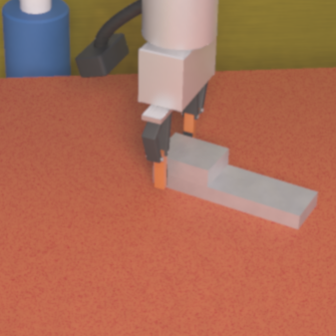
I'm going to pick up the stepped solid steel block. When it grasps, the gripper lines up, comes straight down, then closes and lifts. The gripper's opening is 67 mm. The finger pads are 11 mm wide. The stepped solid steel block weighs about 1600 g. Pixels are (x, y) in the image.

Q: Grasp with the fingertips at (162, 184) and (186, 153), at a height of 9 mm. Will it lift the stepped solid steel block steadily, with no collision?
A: No.
